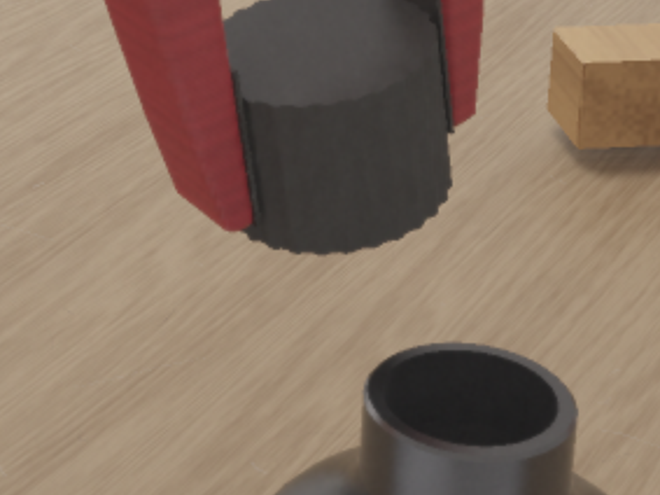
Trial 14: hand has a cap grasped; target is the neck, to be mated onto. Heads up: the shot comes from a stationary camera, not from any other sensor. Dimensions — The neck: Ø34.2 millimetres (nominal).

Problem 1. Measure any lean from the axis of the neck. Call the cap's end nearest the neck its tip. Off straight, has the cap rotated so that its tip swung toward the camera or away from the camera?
Away from the camera

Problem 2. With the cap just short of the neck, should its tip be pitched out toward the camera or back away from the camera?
Out toward the camera

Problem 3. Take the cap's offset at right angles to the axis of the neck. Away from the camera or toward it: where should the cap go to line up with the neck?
Toward it

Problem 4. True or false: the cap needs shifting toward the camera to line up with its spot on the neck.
True

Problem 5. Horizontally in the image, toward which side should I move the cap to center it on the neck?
The right.

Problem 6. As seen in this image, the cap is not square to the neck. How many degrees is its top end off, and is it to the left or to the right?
8 degrees, to the left

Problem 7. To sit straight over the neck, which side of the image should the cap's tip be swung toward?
Left
